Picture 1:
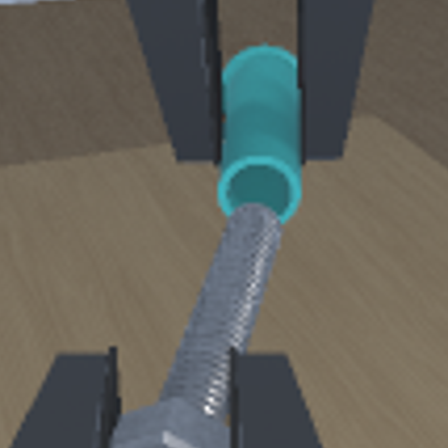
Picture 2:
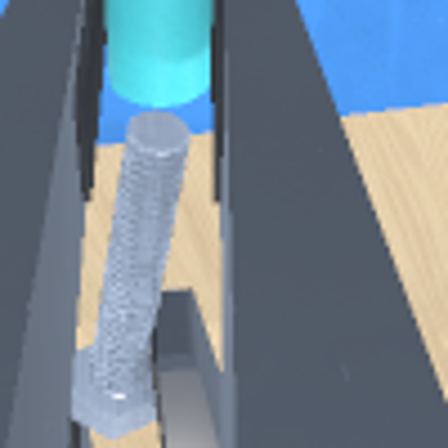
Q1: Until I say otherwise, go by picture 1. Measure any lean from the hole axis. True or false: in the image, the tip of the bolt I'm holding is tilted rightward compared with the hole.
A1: True

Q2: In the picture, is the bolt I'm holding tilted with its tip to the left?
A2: No
